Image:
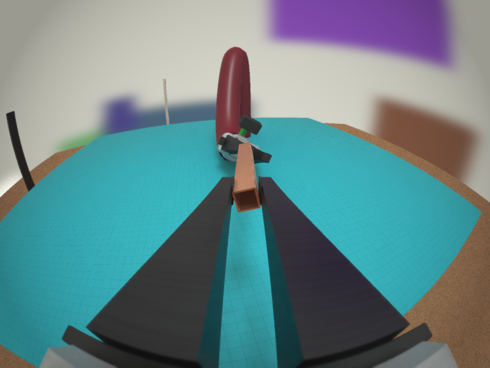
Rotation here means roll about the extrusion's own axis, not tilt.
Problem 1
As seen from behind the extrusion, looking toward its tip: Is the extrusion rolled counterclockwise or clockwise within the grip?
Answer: Counterclockwise
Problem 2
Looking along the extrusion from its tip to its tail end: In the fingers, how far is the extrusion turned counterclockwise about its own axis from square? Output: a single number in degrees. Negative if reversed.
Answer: -14
